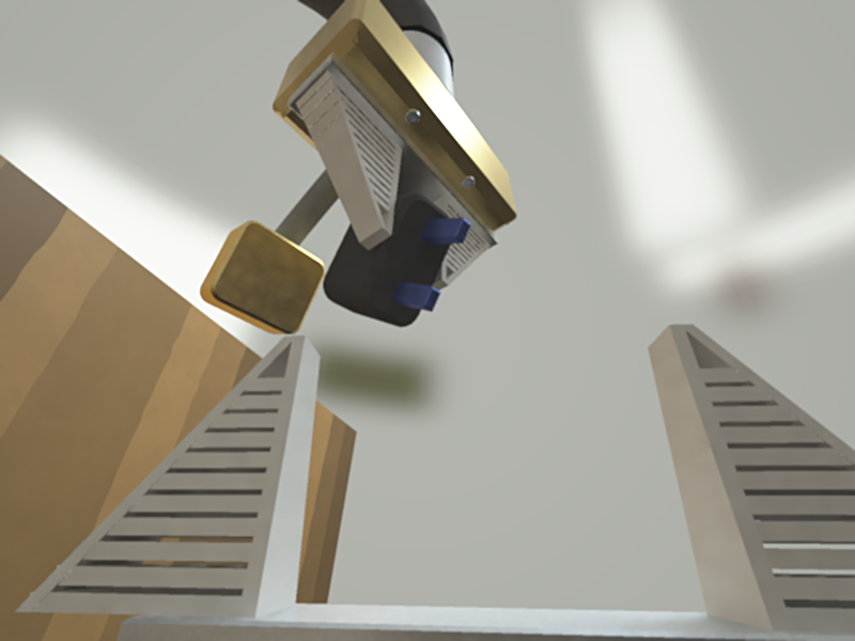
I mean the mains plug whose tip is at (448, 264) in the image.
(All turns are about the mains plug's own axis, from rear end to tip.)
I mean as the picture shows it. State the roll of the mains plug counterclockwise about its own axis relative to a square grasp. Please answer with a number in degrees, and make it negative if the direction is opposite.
5

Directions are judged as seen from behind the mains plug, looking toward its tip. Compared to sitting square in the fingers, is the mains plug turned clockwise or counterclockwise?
Clockwise

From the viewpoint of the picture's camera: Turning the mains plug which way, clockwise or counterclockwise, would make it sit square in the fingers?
Clockwise
